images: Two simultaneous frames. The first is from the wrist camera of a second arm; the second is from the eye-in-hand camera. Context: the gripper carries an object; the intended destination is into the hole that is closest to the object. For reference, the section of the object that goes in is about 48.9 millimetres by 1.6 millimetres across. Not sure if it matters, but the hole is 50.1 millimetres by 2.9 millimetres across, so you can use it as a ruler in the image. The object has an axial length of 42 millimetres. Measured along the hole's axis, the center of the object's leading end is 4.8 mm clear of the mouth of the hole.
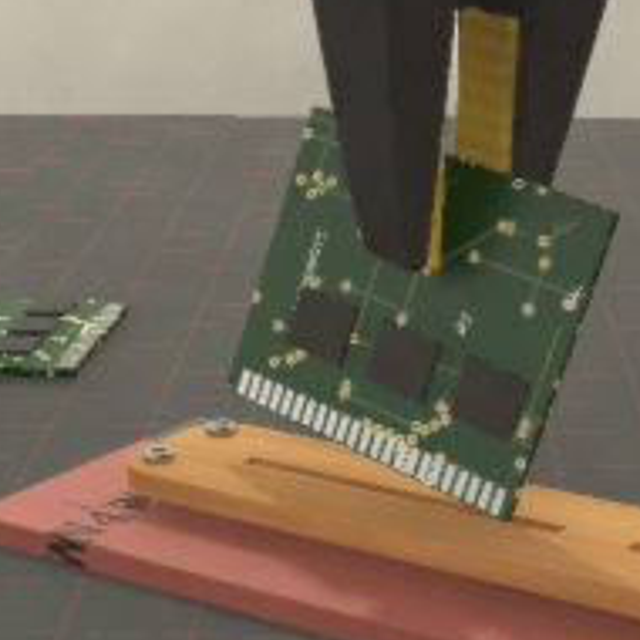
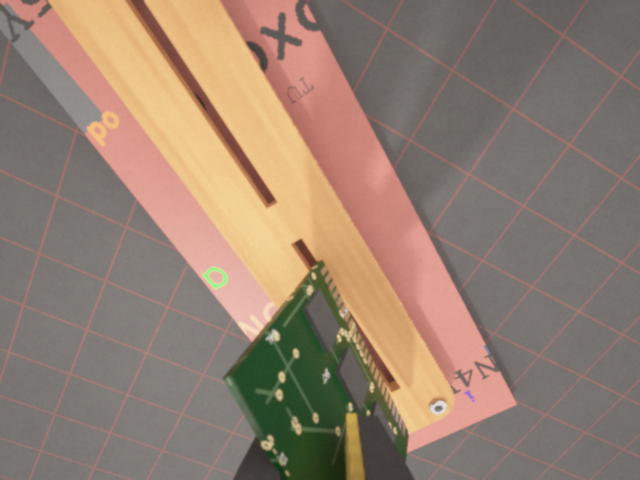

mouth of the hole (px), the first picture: (396, 492)
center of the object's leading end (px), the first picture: (361, 452)
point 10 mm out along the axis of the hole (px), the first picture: (397, 422)
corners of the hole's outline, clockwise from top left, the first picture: (241, 462), (253, 456), (567, 526), (557, 533)
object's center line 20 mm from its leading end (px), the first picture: (407, 314)
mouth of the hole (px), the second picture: (350, 322)
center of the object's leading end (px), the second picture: (365, 350)
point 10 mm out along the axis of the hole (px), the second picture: (355, 348)
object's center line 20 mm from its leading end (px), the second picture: (345, 409)
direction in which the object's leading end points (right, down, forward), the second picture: [0.29, -0.32, 0.90]
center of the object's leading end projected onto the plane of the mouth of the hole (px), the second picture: (362, 338)
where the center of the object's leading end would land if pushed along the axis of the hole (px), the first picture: (360, 485)

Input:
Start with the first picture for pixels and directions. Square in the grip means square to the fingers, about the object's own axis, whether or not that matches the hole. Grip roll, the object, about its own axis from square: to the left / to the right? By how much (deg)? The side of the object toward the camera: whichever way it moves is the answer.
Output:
26 deg right

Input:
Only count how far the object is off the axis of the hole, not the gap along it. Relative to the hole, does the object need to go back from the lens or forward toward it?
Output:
Forward toward the lens, 2.7 mm.

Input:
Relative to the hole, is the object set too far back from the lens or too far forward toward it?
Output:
Too far back from the lens, 2.7 mm.

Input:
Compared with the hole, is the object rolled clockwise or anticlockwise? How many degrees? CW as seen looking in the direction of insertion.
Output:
3 deg clockwise

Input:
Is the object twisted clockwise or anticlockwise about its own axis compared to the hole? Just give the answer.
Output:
clockwise

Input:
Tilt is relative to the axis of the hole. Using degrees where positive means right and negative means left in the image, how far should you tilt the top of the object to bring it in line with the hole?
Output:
-17°

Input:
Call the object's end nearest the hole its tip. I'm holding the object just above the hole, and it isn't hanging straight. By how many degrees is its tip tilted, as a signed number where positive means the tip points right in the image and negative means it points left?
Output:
-17°

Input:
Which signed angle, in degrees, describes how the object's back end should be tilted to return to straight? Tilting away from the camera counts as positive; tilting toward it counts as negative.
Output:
-7°

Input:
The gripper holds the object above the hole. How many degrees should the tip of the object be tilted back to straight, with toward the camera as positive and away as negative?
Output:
-7°

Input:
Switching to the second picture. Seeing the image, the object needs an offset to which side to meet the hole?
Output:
The left

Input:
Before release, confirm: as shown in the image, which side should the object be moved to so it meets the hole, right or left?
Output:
Left
